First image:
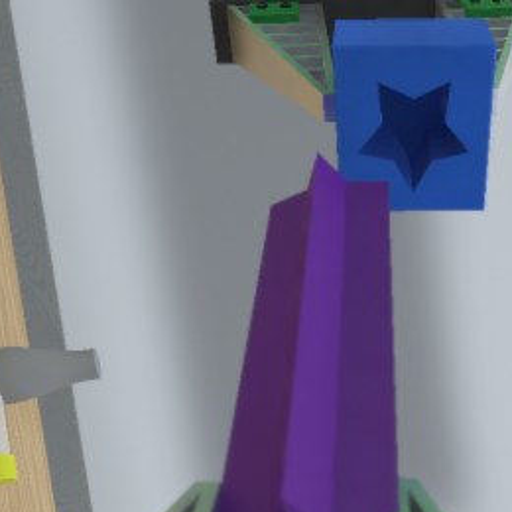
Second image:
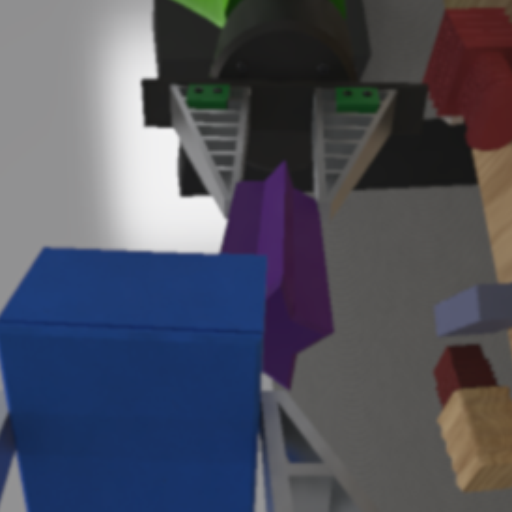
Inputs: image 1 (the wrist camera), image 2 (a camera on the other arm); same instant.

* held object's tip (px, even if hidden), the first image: (334,209)
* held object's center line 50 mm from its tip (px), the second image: (270,263)
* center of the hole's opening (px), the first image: (413,133)

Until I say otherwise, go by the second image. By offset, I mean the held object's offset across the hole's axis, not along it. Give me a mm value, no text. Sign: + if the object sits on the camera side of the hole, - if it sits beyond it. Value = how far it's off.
-8

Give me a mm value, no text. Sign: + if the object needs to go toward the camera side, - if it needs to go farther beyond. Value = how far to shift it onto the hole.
8
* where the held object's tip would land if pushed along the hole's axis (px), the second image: (262,398)
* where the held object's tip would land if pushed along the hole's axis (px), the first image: (337,174)
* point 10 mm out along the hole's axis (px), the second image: (165,324)
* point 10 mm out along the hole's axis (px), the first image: (415,147)

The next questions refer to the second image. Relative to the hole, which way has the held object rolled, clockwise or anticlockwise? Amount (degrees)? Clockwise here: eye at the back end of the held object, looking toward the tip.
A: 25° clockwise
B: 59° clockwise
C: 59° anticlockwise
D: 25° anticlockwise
A

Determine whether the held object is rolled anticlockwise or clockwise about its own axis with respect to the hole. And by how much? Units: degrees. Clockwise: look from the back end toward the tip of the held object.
clockwise, 25°

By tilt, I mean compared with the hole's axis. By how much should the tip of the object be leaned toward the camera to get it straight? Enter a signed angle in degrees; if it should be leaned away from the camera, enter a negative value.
-5°

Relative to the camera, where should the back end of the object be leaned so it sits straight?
Toward the camera

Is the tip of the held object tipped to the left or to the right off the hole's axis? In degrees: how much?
left, 1°
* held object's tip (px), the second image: (265,338)
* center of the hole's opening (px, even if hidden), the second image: (158,350)

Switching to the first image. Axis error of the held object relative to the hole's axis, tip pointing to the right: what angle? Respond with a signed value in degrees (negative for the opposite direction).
0

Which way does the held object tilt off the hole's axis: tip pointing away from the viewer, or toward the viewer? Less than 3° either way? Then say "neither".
toward
